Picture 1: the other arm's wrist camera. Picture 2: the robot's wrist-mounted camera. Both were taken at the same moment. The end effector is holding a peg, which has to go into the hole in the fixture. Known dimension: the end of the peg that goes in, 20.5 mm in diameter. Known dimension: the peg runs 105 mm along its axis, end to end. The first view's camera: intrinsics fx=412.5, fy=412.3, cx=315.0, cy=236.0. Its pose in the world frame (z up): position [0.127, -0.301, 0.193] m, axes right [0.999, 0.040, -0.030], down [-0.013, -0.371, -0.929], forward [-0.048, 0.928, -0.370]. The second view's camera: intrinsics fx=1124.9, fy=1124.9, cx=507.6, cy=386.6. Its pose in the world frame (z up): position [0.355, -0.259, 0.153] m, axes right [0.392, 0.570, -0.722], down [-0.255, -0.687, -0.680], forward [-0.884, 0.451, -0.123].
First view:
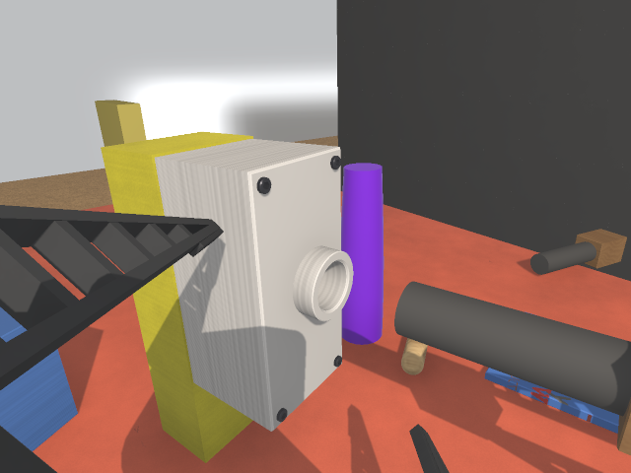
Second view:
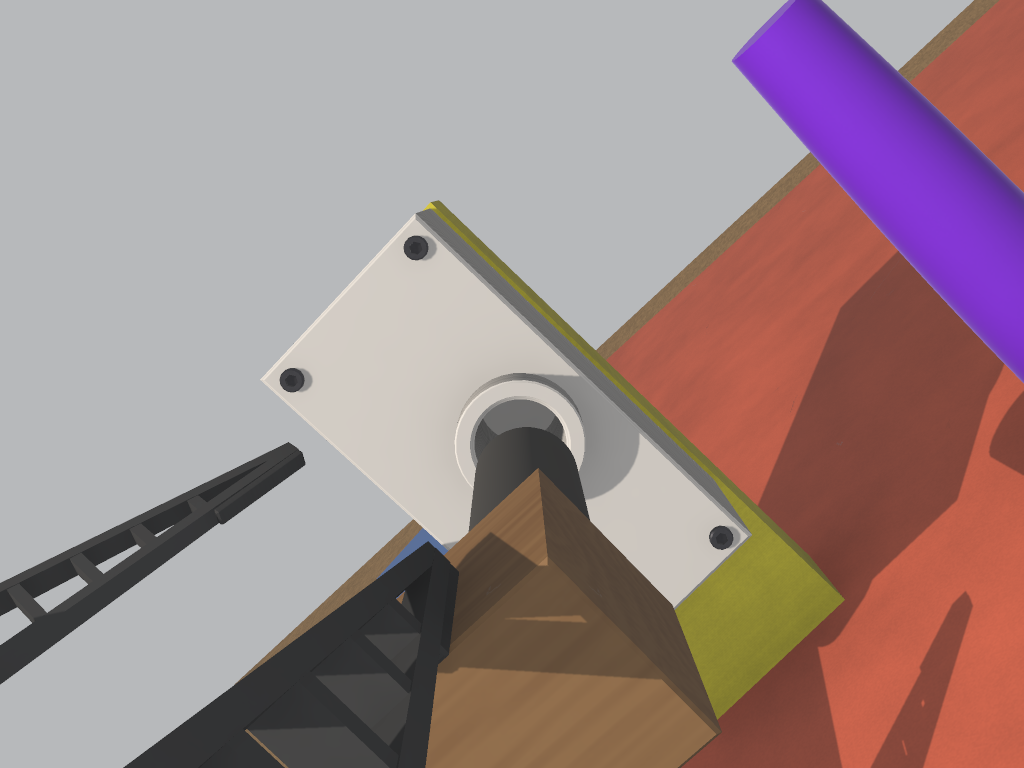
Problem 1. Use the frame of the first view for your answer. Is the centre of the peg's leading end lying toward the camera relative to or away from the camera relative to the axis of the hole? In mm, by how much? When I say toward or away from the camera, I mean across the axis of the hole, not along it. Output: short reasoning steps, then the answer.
The first view: tip at x=407, y=308, hole at x=334, y=286
The second view: tip at x=526, y=477, hole at x=520, y=445
Let g be the gap along the axis, d the offset away from the first view's camera, and s the offset downward in the first view
s ≈ -0.7 mm
In the first view it looks 28.0 mm out along the axis: 0.87 g + 0.5 d = 28.0
In the second view it looks 0.9 mm across the axis (right is positive): 0.98 d + 0.17 s = 0.9
Solving: g = 31.6 mm, d = 1.0 mm
So: Away, 1.0 mm
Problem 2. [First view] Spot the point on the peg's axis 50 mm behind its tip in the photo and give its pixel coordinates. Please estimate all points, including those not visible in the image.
x=560, y=357
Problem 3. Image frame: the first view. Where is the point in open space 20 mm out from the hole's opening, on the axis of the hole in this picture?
x=377, y=300
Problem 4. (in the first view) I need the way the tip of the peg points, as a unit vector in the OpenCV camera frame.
[-0.80, -0.20, 0.56]
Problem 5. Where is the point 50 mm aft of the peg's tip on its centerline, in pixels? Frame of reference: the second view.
x=531, y=560
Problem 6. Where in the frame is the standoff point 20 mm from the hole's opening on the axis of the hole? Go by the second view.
x=521, y=467
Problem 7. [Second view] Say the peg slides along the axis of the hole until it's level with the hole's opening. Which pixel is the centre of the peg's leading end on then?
x=524, y=441
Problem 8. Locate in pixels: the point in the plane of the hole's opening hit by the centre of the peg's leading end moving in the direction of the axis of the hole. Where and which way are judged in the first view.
x=336, y=285
